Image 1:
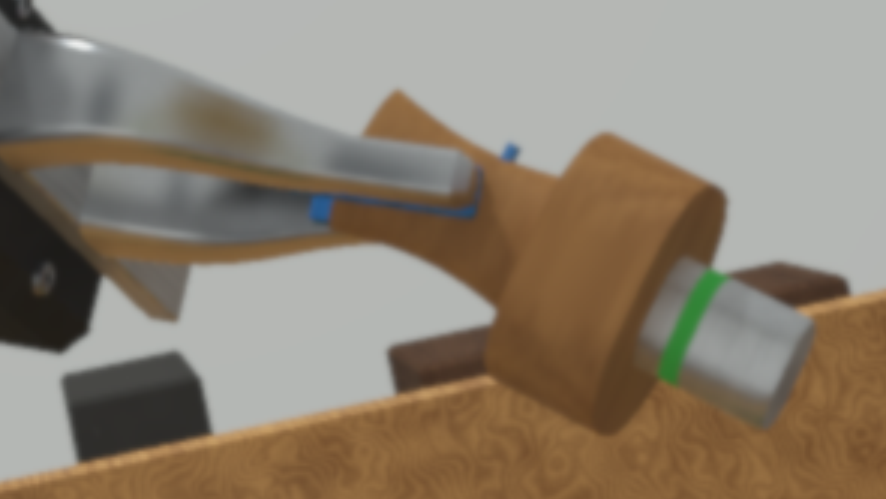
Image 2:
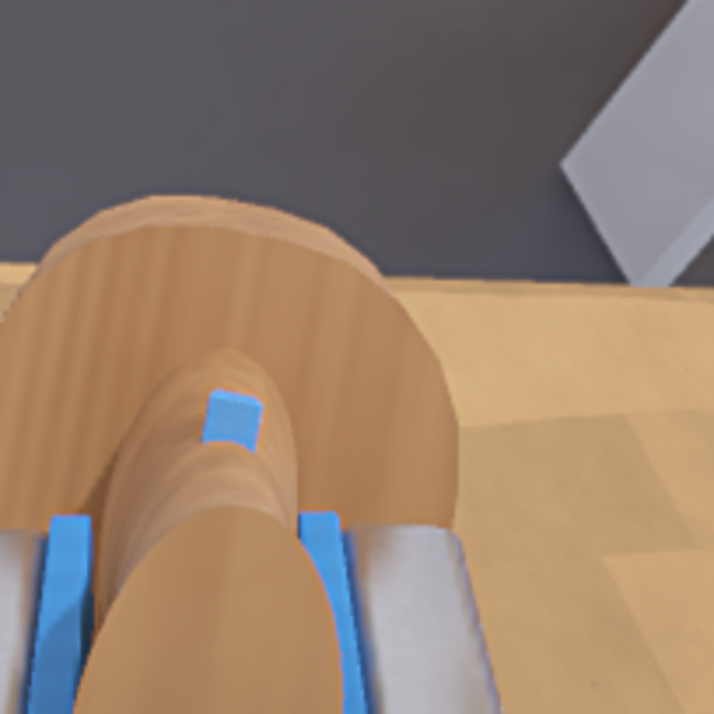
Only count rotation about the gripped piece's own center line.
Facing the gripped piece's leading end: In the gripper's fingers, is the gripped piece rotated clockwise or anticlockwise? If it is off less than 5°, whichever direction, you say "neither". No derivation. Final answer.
anticlockwise
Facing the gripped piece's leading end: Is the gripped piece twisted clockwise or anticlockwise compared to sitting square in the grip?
anticlockwise
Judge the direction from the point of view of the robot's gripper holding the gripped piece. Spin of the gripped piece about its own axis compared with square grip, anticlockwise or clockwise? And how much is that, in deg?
11° clockwise
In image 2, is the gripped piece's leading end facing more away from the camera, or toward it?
away
